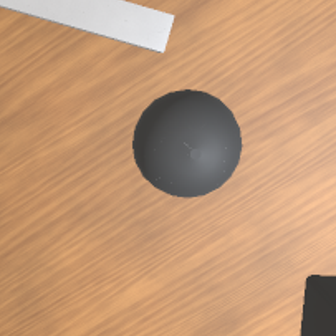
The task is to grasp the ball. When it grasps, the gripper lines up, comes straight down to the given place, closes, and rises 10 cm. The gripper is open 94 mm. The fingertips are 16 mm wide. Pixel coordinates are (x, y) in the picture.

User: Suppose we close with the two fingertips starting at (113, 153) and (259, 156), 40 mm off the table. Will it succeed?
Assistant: Yes
